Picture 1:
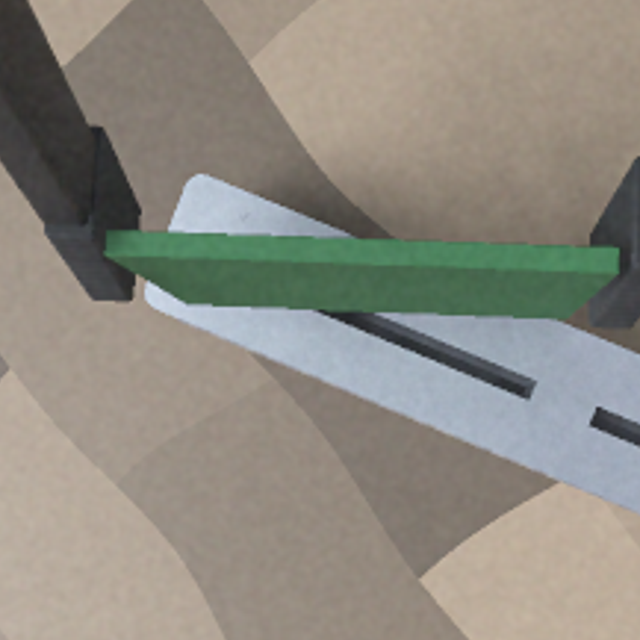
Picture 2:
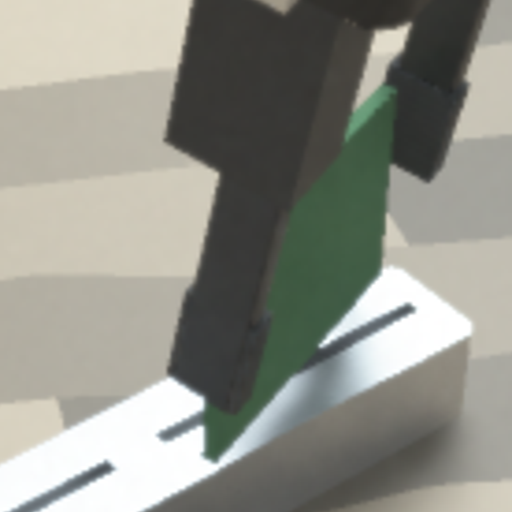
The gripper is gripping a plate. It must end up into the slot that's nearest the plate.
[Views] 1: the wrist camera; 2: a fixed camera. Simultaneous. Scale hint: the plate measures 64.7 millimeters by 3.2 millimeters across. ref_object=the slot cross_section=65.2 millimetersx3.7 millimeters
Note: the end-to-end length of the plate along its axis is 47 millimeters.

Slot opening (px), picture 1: (361, 319)
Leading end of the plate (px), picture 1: (374, 303)
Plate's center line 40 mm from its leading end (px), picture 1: (360, 261)
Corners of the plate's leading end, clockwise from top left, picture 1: (188, 286), (567, 300), (566, 320), (187, 305)
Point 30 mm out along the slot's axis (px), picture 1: (349, 293)
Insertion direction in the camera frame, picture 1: [0.07, -0.07, 1.00]
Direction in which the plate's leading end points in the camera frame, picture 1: [0.07, -0.07, 1.00]
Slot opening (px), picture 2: (290, 370)
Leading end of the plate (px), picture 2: (295, 363)
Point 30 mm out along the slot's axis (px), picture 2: (296, 254)
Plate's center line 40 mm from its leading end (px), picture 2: (303, 203)
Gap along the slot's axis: 4.9 mm
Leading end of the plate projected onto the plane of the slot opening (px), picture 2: (294, 382)
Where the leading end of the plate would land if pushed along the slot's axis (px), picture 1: (376, 306)
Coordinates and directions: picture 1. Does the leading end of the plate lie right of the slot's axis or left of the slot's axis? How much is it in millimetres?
Right, 2.6 mm
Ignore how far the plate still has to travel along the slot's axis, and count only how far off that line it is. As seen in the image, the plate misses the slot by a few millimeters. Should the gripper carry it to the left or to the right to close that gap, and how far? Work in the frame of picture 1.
To the left, 2.6 mm
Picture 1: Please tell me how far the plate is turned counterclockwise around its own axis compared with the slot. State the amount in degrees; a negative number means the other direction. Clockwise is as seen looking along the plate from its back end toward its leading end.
20.1
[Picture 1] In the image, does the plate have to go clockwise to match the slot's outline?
Yes.
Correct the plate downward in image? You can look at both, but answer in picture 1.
Yes
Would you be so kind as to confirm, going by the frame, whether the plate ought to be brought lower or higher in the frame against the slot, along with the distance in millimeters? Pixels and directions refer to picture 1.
Lower, 2.1 mm
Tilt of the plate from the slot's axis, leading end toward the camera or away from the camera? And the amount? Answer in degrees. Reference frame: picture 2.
0.0°
